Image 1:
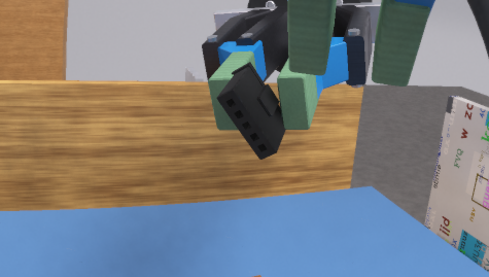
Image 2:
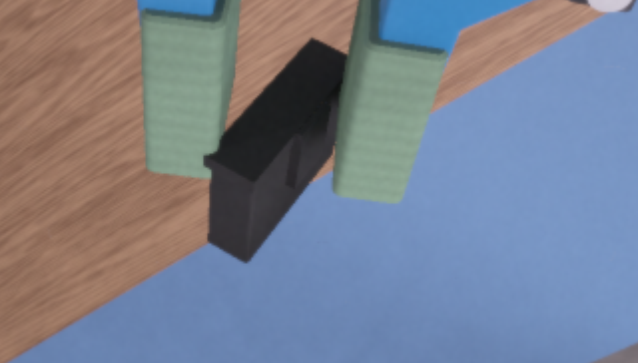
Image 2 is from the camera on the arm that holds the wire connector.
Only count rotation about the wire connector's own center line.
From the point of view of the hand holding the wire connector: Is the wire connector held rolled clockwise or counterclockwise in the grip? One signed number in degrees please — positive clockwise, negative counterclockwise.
25.8
